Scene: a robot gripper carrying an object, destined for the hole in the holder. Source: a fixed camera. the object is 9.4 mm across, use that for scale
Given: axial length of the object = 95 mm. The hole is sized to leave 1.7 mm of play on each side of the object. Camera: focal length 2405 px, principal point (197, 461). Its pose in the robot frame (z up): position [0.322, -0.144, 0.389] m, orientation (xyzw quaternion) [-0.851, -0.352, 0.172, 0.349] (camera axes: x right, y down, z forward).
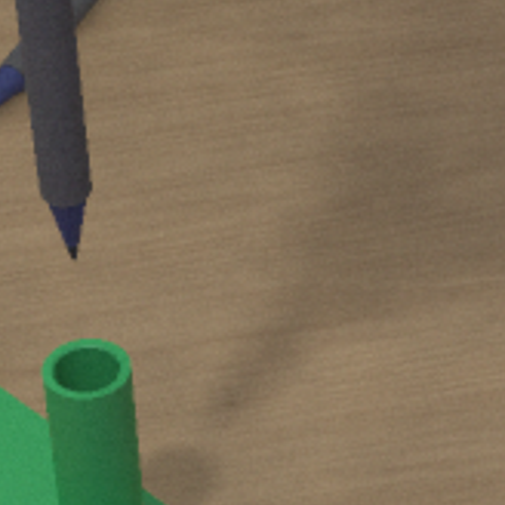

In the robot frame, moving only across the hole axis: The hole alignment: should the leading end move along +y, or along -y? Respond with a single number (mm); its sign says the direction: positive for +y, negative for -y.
1.0
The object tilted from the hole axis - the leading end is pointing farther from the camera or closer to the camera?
Farther
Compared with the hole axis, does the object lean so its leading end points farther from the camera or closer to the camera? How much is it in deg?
6° farther
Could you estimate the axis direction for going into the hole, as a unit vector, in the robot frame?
[0.00, 0.00, -1.00]
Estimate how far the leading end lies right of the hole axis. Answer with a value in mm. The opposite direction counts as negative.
-0.1
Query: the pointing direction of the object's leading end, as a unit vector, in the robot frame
[-0.08, 0.07, -0.99]
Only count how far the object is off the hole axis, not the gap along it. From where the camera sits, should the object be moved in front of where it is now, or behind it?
behind
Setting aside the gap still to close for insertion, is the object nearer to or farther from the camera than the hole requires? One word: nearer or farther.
nearer
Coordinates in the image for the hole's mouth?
(86, 368)
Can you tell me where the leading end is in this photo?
(74, 258)
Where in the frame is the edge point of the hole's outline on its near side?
(88, 390)
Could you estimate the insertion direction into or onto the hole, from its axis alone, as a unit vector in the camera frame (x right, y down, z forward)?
[0.05, 0.71, 0.70]
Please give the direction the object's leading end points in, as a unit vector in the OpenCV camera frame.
[0.04, 0.64, 0.77]
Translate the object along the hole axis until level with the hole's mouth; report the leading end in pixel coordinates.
(86, 373)
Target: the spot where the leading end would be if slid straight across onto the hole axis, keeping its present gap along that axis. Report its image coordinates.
(74, 253)
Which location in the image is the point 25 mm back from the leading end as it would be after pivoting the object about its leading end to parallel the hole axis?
(62, 148)
